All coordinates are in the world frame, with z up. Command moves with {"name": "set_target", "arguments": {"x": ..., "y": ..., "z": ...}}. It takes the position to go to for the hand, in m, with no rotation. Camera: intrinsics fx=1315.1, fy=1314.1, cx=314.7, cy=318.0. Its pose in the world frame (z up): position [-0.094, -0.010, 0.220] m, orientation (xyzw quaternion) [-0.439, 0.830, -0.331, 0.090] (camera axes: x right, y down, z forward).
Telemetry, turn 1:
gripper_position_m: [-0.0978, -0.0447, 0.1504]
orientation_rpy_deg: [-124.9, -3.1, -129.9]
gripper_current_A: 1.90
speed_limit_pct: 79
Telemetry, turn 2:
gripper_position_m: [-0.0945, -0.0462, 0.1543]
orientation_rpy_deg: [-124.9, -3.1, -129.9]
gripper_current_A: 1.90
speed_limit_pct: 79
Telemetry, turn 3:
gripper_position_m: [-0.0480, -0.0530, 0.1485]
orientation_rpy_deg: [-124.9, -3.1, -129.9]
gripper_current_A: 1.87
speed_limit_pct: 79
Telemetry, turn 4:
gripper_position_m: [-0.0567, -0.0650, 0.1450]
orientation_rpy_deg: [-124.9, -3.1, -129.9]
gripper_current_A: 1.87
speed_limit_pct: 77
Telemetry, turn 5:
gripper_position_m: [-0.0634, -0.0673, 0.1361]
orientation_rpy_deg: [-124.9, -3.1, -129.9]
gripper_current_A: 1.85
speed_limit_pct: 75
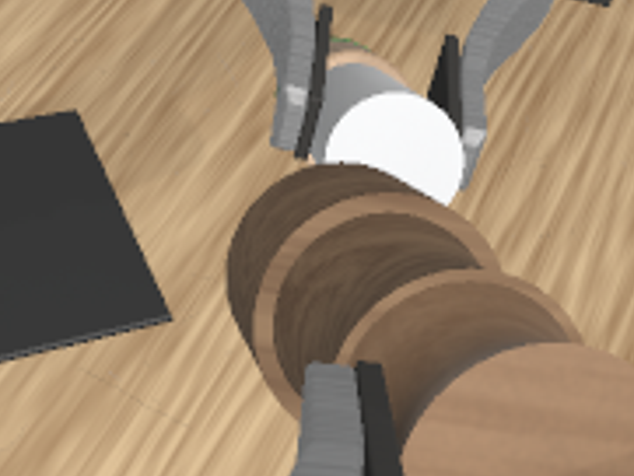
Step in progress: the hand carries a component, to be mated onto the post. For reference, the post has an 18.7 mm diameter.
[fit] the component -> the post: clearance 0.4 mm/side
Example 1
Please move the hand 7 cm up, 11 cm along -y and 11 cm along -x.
{"name": "set_target", "arguments": {"x": -0.1734, "y": -0.1773, "z": 0.2061}}
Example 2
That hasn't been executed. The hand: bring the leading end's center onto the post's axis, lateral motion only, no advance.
{"name": "set_target", "arguments": {"x": -0.0629, "y": -0.0778, "z": 0.1456}}
